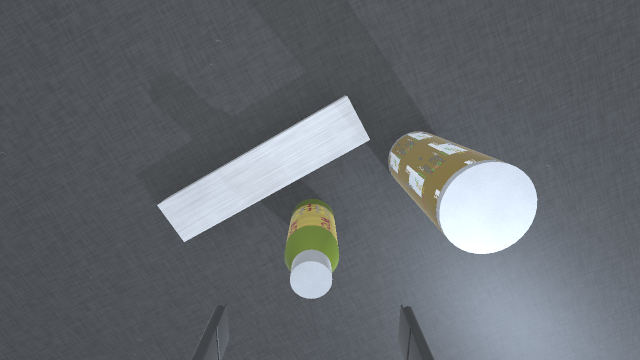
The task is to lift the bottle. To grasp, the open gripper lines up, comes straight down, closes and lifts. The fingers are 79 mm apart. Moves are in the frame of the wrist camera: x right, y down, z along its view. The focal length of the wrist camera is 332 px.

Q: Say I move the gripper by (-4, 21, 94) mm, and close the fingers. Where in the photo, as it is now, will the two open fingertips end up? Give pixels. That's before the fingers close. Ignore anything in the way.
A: (258, 296) and (364, 296)

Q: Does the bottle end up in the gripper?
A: No.

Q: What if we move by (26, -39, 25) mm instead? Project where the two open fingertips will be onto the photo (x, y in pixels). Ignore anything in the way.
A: (289, 229) and (436, 231)

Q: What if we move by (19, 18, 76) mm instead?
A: (285, 300) and (399, 300)

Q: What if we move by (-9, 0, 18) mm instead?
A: (220, 306) and (373, 307)

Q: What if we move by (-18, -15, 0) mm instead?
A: (189, 288) and (360, 289)
